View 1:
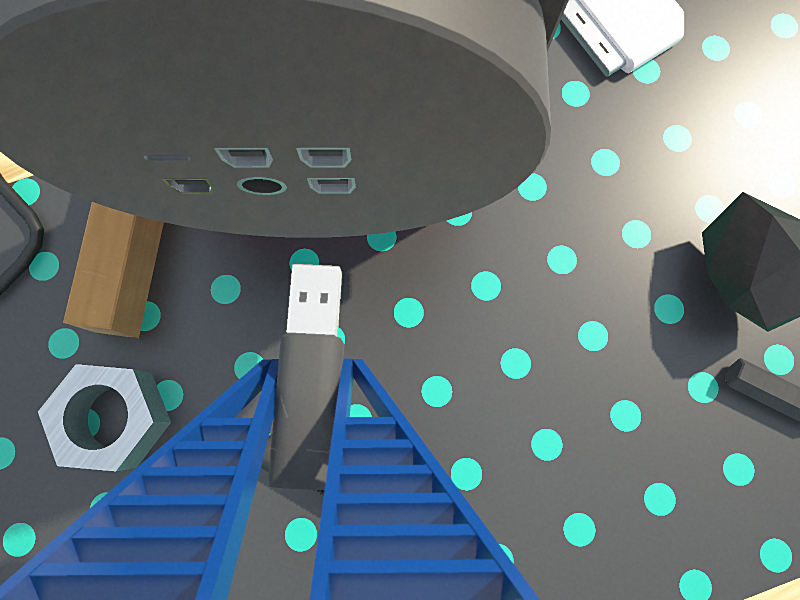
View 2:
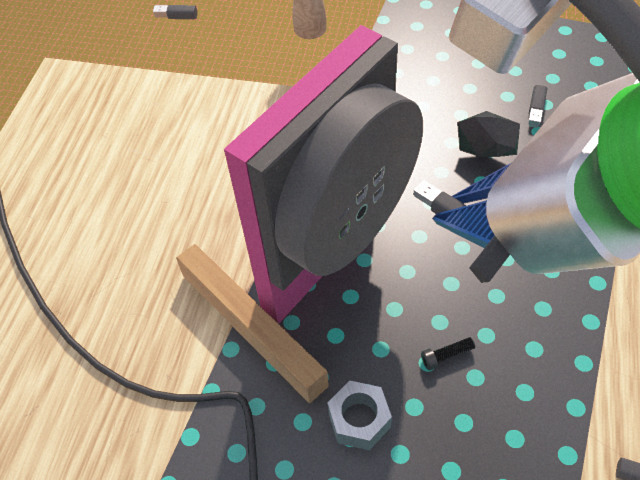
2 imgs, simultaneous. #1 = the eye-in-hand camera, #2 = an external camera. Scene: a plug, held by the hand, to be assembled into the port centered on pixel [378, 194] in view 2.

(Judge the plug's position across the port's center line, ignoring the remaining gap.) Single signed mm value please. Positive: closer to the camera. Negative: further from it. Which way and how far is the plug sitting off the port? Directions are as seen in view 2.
19.4

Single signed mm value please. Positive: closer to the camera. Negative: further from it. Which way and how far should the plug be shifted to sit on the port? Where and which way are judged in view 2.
-19.4

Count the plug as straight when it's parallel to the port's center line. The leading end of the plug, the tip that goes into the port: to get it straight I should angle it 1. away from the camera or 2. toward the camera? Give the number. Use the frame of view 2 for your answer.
2

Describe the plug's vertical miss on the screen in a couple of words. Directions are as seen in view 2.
Too far up

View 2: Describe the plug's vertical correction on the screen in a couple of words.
Move it down

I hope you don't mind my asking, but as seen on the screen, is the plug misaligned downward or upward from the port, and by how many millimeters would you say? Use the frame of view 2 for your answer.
Upward, 12.9 mm

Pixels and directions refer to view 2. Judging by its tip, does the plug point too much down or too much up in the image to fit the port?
up

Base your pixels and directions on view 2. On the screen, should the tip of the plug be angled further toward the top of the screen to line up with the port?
No
